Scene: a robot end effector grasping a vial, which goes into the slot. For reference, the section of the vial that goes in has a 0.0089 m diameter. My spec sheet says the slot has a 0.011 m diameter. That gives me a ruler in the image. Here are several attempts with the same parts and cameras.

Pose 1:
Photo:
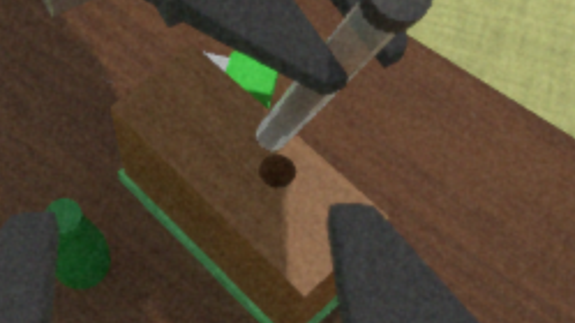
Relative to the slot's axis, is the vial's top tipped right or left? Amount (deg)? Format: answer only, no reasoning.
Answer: 10° right
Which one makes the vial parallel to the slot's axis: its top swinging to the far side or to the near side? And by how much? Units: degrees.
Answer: 13° to the far side
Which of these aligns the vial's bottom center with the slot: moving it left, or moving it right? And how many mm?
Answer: 3.3 mm right
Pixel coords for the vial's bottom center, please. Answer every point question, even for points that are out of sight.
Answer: [271, 136]

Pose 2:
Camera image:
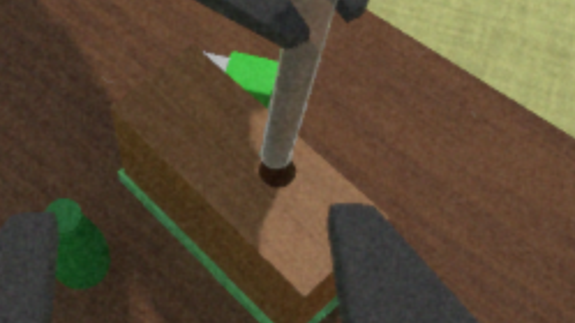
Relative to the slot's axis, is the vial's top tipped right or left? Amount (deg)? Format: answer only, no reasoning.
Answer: 2° right
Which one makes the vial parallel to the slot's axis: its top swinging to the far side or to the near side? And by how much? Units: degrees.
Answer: 2° to the far side
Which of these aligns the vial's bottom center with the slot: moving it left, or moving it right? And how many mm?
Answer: 1.3 mm right
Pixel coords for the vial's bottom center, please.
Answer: [275, 155]

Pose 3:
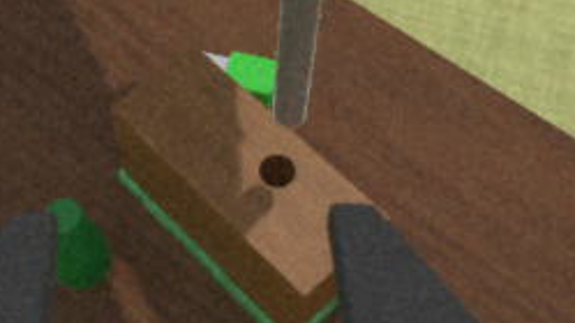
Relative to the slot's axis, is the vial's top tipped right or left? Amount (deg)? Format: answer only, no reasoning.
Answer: 2° left
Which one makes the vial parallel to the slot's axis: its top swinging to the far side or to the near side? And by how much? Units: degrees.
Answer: 5° to the near side
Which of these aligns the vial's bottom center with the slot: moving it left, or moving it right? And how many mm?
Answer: 0.5 mm left
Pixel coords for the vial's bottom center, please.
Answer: [288, 117]

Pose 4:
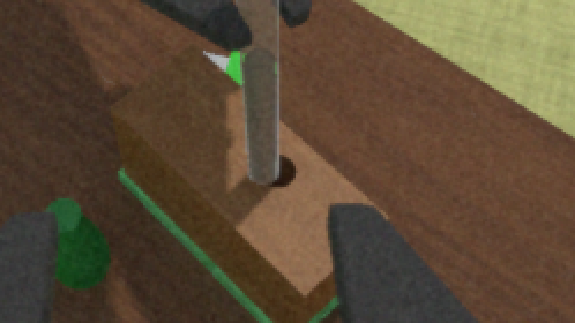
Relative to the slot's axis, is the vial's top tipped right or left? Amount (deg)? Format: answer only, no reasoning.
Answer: 4° left
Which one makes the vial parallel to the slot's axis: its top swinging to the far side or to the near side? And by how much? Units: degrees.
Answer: 1° to the near side
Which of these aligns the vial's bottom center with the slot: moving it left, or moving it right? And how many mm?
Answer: 4.0 mm right
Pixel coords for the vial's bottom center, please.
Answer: [263, 172]

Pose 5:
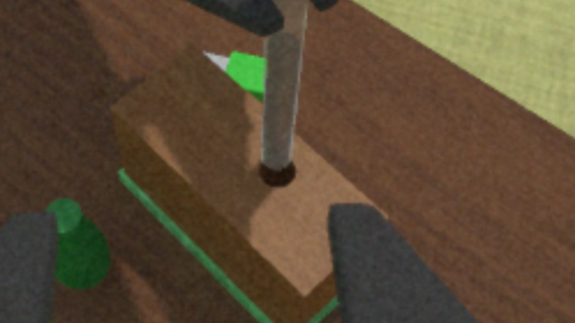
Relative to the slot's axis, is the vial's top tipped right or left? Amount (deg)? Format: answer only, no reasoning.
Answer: 2° left
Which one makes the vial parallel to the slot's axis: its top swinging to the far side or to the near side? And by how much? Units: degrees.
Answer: 0°
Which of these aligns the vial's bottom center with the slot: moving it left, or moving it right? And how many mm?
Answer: 1.1 mm right
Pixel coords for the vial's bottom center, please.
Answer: [275, 157]

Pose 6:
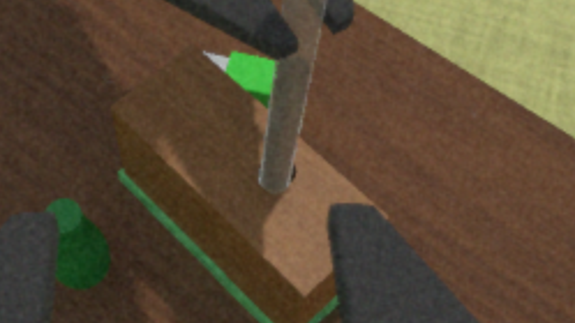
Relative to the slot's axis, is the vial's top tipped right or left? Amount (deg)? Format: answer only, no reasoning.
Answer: 0°
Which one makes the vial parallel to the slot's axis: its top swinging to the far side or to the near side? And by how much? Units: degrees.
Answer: 3° to the near side
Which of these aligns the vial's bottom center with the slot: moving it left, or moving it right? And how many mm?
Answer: 0.4 mm right
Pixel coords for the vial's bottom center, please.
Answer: [274, 181]
